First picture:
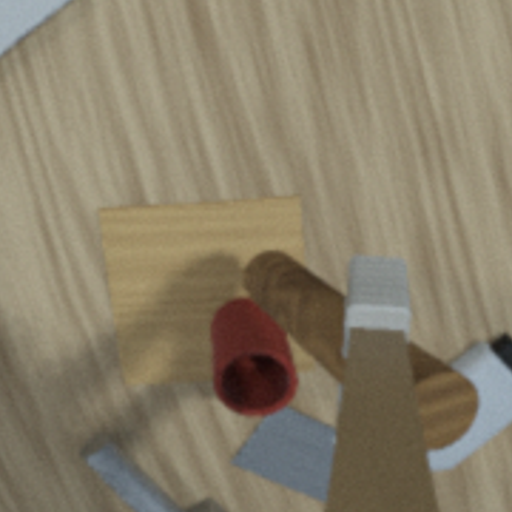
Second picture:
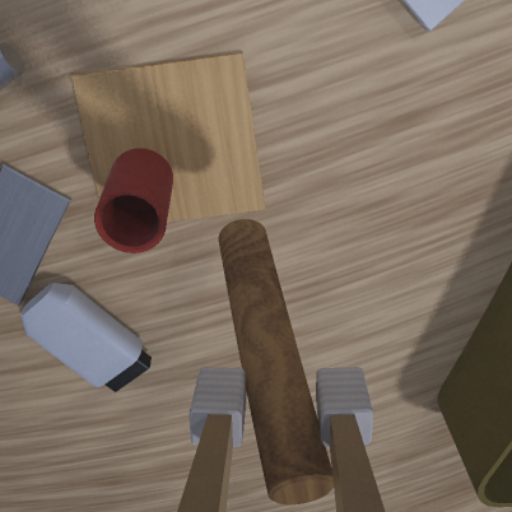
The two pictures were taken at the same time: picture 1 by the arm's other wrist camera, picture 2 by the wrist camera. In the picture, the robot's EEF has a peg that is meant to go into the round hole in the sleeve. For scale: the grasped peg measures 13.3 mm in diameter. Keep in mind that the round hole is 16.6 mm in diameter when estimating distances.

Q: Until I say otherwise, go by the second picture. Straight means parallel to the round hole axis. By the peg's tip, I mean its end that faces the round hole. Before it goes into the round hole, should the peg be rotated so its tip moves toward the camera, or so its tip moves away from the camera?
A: It should be rotated so its tip moves away from the camera.
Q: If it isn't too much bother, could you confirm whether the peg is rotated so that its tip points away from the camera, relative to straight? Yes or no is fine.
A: No
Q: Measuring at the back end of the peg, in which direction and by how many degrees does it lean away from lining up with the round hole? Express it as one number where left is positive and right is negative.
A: -8°
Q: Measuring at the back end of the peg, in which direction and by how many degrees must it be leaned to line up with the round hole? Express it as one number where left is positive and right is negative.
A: +8°
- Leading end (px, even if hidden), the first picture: (270, 276)
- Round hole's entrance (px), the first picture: (255, 383)
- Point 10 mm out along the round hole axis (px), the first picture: (259, 404)
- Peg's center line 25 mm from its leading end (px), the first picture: (309, 310)
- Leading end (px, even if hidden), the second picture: (242, 235)
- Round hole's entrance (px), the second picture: (129, 222)
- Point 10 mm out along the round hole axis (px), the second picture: (125, 240)
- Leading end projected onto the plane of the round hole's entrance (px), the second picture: (241, 228)
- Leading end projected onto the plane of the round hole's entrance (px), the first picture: (268, 269)
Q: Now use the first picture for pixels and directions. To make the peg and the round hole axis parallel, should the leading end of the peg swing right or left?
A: Right
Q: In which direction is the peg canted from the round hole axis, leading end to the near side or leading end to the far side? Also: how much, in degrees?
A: 4° to the far side
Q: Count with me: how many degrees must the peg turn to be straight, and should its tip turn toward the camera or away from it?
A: 4 degrees, toward the camera.
